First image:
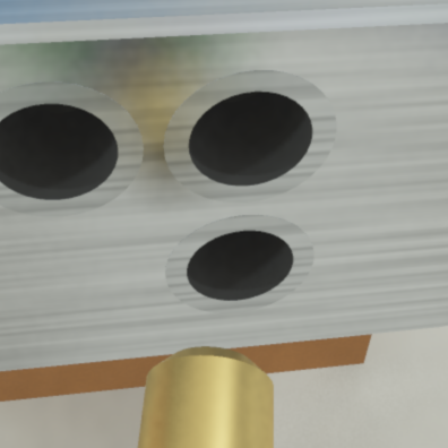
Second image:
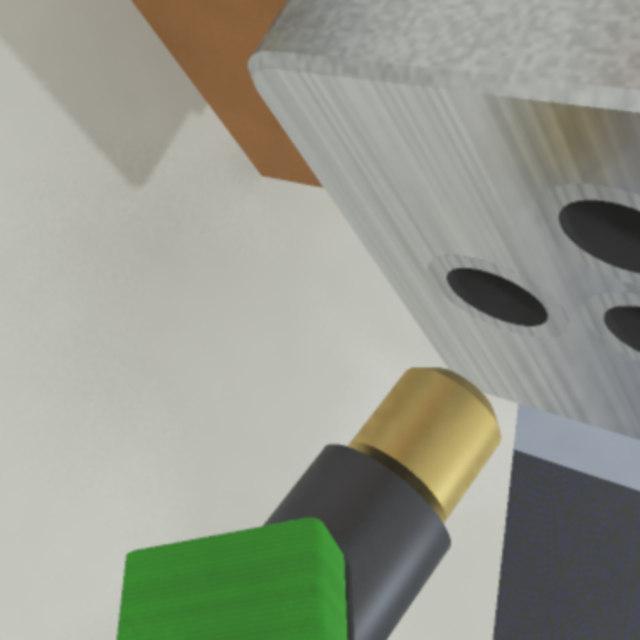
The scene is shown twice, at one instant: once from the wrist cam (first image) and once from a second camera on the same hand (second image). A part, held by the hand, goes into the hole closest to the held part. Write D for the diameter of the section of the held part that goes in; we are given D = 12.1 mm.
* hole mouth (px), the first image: (240, 266)
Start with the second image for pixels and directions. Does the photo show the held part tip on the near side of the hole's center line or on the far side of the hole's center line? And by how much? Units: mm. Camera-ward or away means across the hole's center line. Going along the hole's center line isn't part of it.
near side, 6.5 mm
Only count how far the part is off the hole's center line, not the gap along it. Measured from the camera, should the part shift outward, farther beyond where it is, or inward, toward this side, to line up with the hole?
Outward
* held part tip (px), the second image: (460, 395)
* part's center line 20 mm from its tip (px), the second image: (349, 545)
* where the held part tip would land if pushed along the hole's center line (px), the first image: (193, 250)
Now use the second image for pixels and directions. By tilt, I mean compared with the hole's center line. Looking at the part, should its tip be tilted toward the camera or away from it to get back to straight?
toward
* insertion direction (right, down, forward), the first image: [-0.13, -0.63, 0.77]
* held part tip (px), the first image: (211, 367)
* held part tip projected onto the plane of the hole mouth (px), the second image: (511, 279)
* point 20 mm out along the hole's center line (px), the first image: (274, 432)
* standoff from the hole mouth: 14.7 mm
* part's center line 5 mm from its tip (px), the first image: (207, 419)
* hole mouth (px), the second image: (496, 297)
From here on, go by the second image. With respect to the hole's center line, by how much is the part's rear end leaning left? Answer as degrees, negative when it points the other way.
11
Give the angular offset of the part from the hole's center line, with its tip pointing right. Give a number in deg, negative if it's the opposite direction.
11
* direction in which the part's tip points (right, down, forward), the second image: [0.62, -0.64, 0.45]
